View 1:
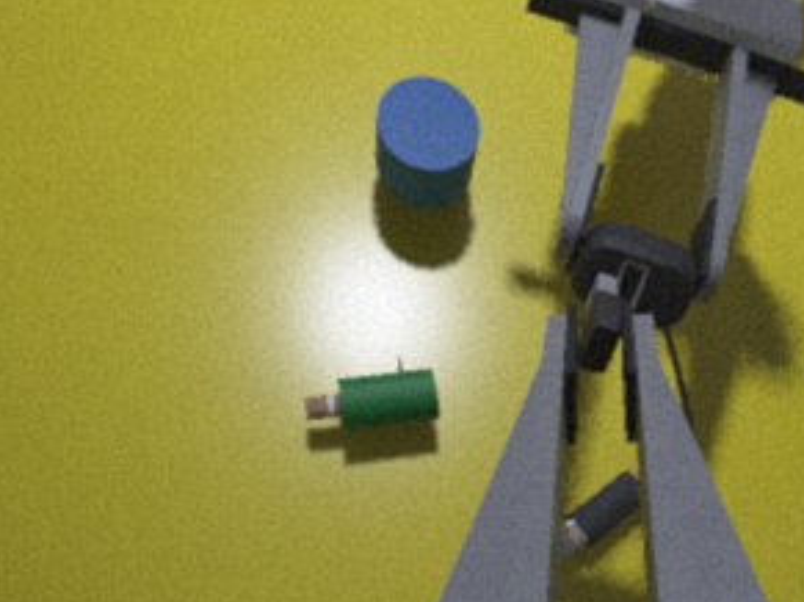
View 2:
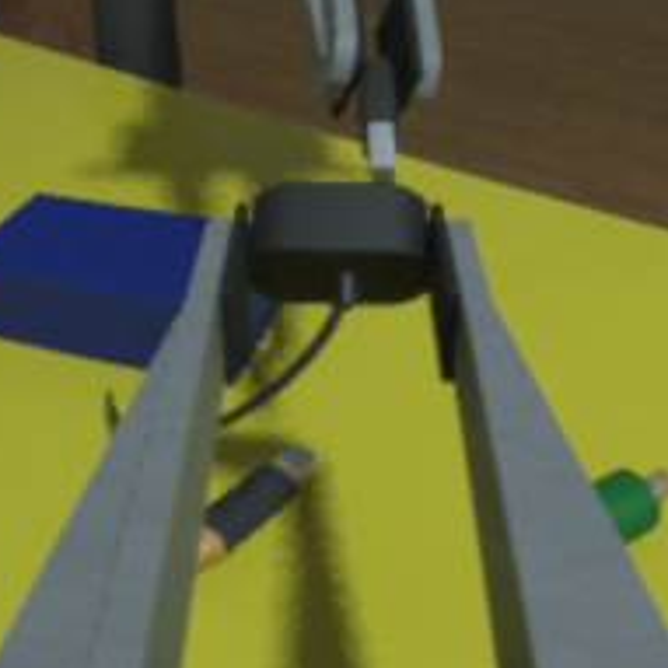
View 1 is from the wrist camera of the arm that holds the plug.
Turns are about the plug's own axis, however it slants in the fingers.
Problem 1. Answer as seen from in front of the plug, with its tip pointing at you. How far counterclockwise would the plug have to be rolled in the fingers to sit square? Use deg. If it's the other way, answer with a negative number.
-20
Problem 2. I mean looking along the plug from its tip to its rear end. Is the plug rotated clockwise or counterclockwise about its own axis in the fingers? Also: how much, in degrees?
20° counterclockwise
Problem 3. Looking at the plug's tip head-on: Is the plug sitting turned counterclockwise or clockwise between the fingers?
counterclockwise
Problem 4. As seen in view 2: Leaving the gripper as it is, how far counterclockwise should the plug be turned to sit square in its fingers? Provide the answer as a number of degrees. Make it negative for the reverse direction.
-20
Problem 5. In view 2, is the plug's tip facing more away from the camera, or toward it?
toward
